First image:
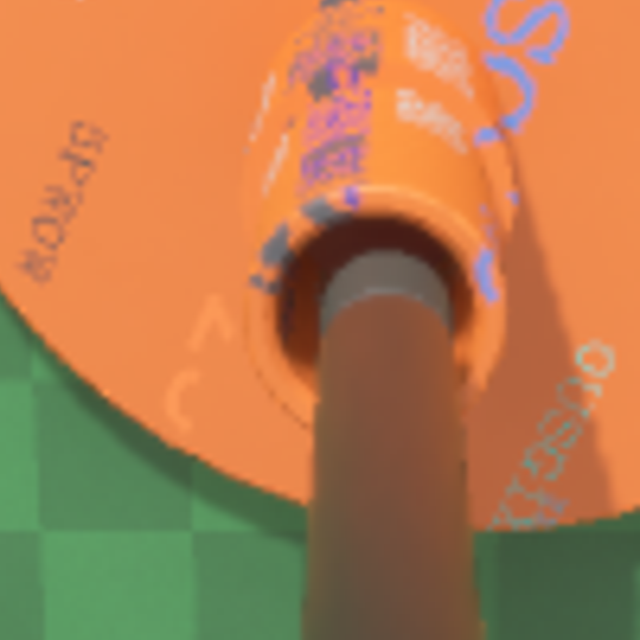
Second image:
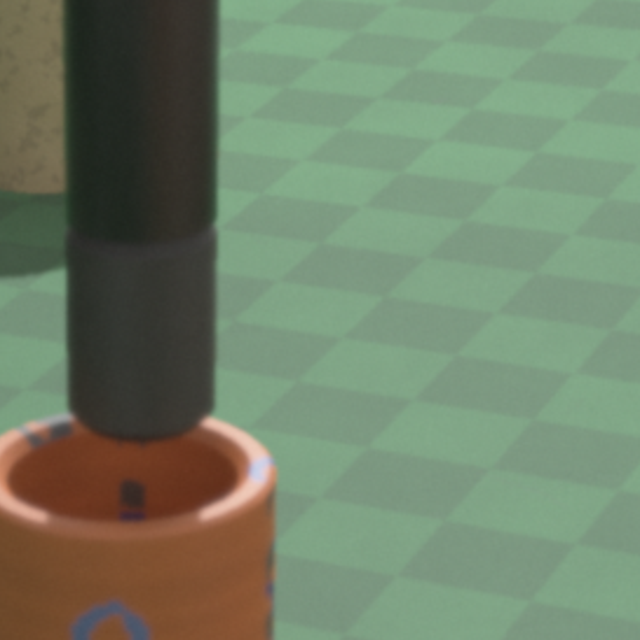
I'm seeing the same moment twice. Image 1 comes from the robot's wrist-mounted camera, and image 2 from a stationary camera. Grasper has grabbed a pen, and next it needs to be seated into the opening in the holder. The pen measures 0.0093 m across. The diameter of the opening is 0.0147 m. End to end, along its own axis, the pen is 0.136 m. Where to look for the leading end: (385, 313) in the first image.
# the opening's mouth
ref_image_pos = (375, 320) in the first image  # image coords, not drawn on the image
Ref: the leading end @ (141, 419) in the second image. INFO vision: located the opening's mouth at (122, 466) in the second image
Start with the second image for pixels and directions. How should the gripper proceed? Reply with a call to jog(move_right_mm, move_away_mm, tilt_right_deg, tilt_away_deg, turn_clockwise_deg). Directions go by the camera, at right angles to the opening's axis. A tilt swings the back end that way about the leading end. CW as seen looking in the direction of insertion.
jog(-1.2, -0.7, 0, 0, 0)
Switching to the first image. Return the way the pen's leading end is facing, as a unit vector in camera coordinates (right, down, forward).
[-0.01, -0.43, 0.90]
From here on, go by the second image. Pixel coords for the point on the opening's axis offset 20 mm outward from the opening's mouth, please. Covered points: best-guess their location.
(118, 168)
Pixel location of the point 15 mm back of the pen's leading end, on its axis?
(141, 195)
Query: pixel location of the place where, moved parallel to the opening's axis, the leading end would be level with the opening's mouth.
(141, 461)
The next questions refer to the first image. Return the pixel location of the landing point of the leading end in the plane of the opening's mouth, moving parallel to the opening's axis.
(386, 303)
